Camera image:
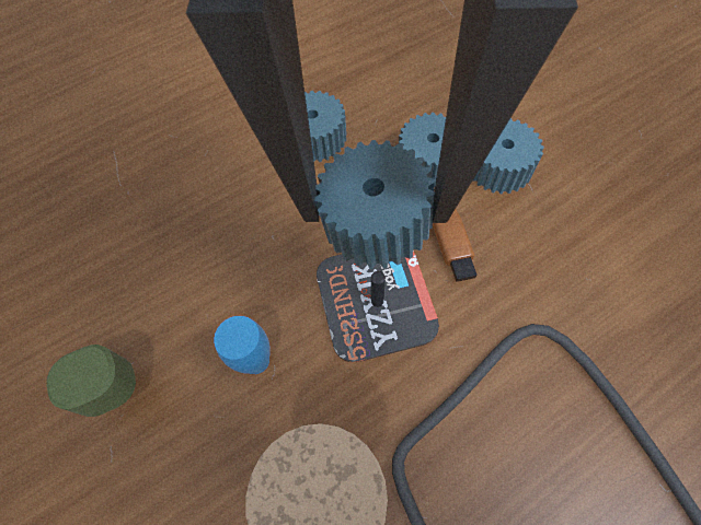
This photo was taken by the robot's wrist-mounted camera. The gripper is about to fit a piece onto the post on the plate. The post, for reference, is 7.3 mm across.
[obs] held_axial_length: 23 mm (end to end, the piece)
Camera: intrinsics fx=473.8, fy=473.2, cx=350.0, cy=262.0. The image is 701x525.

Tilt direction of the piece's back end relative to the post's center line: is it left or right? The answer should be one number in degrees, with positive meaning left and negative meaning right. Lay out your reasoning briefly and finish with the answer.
Leading end at (377,220)
20 mm back along its center line: (374,191)
If it were straight, that would be at (378,191)
The difference has a component of 4.4 px left
At about 2.77 px/mm, that's 4.4 / 2.77 = 1.6 mm
Its back end leans asin(1.6 / 20) = 5° that way, so its leading end points right
So: 5
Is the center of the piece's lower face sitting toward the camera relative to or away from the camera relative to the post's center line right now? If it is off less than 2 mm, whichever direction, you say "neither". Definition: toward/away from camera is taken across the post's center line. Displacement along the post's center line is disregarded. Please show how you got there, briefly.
Leading end at (377,220), post at (378,276)
Gap along the axis ≈ 56.0 mm
Pushed straight on, it lands at (376,279)
Its miss has a component of 2.7 px toward the camera
Scale that way ≈ 1.79 px/mm
Offset = 2.7 / 1.79 = 1.5 mm
So: neither
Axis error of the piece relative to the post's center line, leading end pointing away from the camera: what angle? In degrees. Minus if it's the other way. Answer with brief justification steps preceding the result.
If it were straight, the piece would be seen about 32° from end-on
It's seen about 32° from end-on
Its back end leans 32 - 32 = 0°
So: 0
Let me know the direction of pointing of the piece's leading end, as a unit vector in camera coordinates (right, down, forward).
[0.12, 0.44, 0.89]
